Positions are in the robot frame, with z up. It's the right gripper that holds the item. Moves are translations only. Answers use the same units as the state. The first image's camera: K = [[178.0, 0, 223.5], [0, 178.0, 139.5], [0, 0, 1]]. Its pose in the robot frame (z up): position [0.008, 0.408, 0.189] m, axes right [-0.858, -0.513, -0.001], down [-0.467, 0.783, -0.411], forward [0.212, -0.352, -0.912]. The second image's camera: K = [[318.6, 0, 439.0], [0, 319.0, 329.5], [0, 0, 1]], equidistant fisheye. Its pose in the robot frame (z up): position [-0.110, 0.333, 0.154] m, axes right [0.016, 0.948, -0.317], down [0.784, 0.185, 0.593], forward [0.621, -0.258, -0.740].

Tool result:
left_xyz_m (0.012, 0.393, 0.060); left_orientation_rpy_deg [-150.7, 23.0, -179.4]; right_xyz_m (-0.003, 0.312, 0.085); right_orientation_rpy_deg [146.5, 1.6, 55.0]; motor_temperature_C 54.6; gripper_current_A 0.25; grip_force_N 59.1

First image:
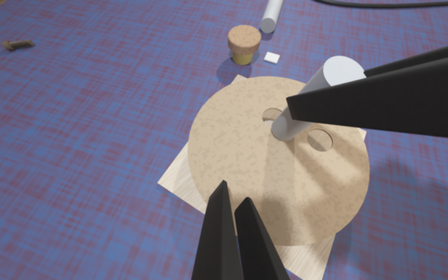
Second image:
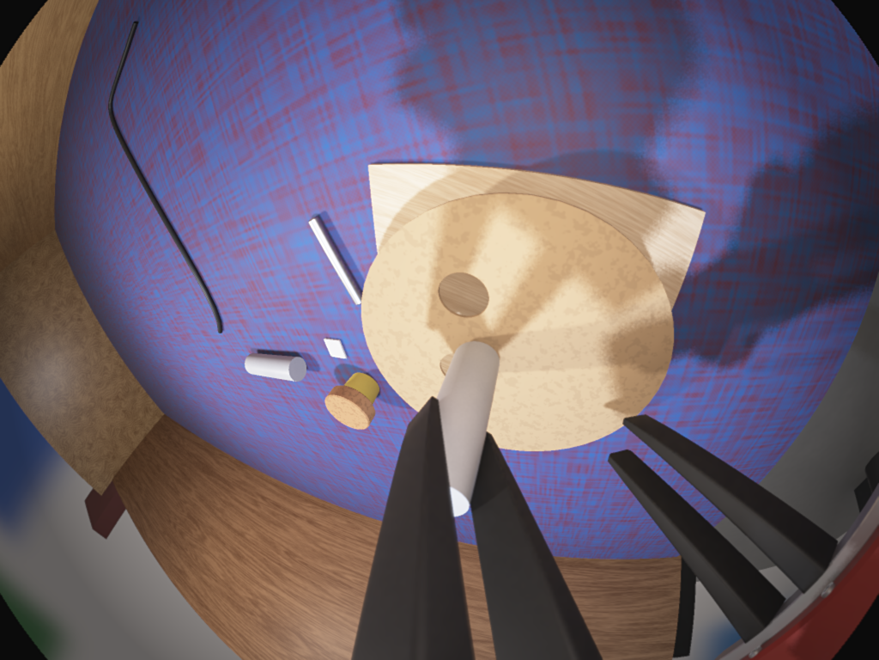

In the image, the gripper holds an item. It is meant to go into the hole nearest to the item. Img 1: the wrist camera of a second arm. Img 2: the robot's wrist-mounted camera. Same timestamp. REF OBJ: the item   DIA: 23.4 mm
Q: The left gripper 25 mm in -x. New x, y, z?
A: (-0.013, 0.393, 0.060)
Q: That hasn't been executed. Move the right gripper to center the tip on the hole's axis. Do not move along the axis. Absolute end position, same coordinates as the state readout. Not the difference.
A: (0.010, 0.303, 0.085)
